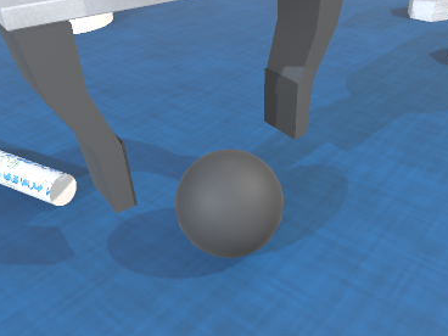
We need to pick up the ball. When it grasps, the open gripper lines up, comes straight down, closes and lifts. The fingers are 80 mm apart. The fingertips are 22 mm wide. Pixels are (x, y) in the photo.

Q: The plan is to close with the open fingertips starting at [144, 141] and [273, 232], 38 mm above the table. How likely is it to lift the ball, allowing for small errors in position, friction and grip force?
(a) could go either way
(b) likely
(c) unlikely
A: c
